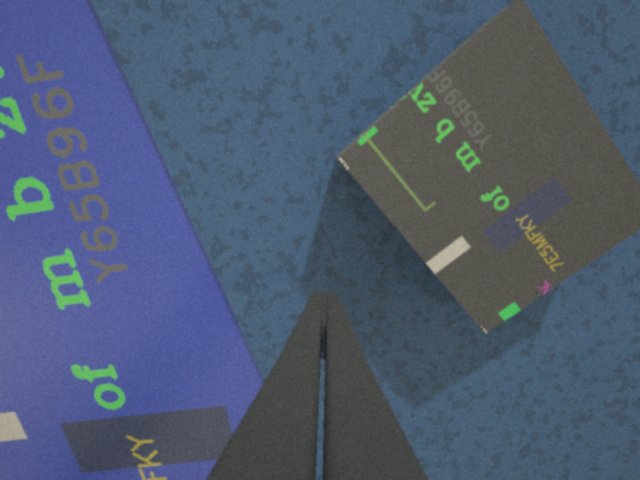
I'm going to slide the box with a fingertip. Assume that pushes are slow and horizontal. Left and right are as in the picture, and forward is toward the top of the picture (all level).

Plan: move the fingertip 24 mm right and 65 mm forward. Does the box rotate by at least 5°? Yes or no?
Yes

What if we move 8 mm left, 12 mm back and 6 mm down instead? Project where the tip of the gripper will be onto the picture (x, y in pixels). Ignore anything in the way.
(307, 320)

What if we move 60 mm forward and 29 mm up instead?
(323, 165)
